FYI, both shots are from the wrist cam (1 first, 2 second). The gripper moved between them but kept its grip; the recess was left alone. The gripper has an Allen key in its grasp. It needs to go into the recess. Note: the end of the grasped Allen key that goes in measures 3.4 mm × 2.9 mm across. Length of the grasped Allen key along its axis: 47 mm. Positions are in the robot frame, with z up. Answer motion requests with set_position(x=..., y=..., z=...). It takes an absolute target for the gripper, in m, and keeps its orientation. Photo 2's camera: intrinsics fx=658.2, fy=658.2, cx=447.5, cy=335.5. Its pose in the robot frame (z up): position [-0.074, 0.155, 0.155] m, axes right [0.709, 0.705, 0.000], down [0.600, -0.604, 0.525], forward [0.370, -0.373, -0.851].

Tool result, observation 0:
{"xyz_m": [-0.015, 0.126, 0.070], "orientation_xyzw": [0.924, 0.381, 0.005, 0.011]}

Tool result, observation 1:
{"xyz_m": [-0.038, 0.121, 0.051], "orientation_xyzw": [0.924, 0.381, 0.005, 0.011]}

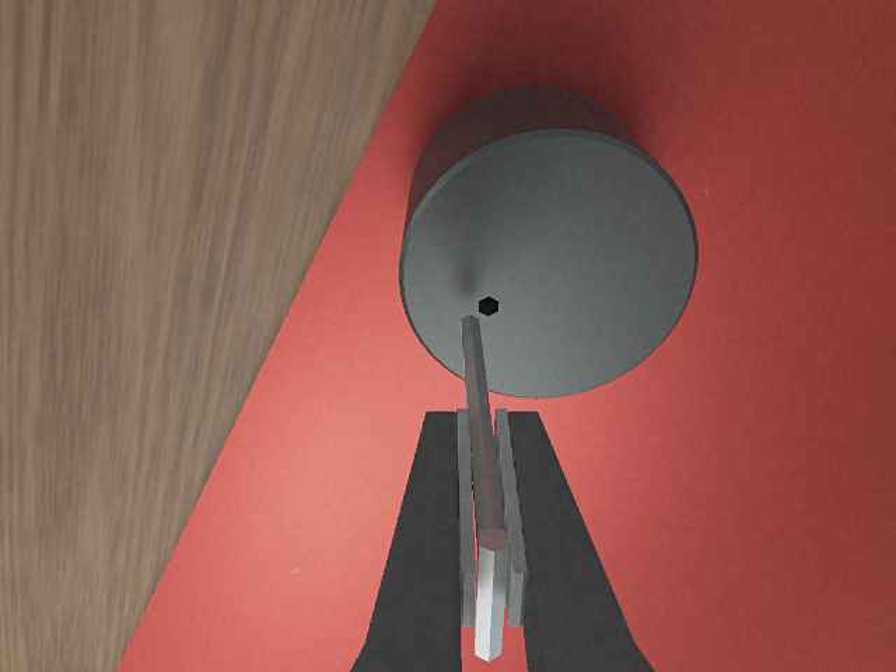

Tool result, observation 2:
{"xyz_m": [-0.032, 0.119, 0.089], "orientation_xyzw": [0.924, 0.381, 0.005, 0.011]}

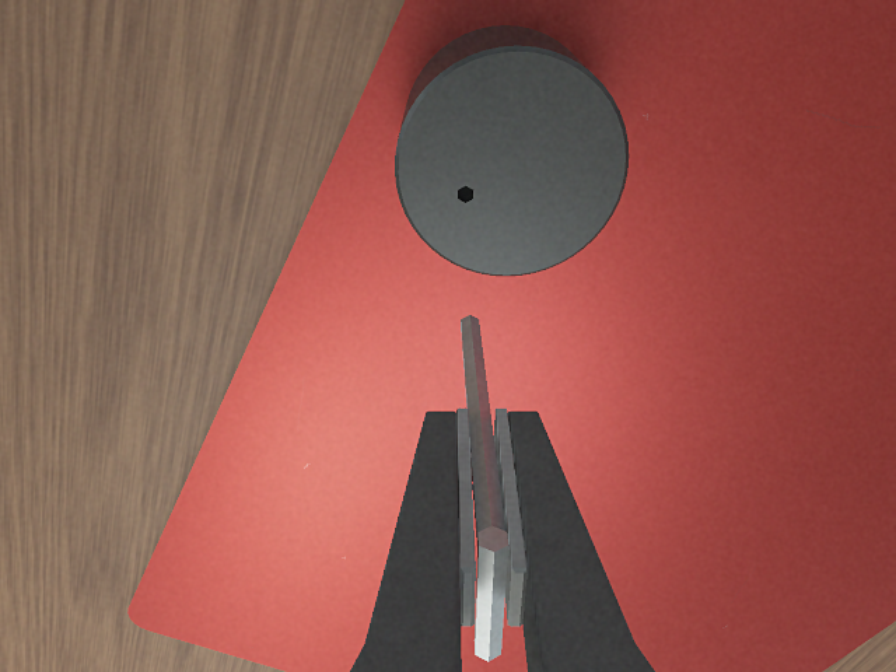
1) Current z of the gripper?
0.089
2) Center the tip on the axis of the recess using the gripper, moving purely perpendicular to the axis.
set_position(x=-0.036, y=0.124, z=0.089)
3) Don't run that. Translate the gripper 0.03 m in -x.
set_position(x=-0.062, y=0.119, z=0.089)
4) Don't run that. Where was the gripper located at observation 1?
[-0.038, 0.121, 0.051]
